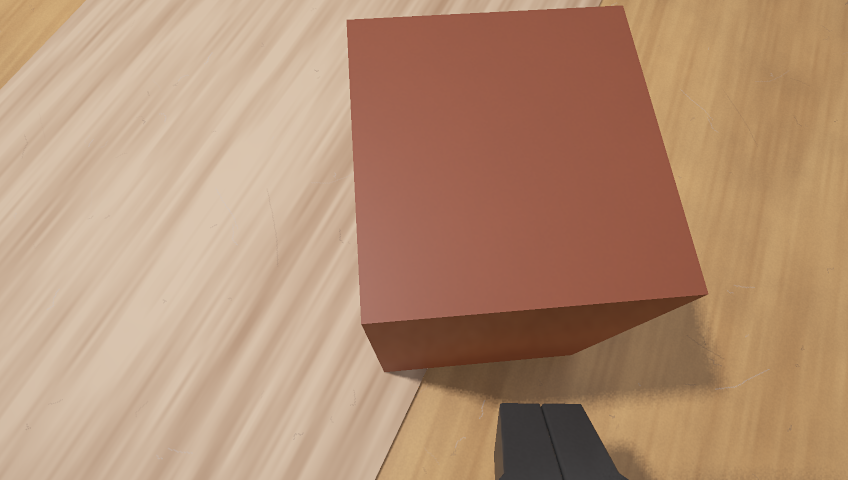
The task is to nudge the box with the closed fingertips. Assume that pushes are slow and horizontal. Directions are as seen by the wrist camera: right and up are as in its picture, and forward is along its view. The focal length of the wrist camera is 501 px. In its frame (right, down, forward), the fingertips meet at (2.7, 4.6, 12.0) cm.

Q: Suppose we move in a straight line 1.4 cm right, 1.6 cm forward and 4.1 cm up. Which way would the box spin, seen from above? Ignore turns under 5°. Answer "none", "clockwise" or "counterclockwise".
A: counterclockwise

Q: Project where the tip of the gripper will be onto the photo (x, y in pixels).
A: (576, 256)

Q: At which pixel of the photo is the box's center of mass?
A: (482, 221)

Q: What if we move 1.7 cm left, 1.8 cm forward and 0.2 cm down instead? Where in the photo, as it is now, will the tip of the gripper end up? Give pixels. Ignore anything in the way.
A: (461, 412)

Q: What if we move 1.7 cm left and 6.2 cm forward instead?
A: (452, 365)
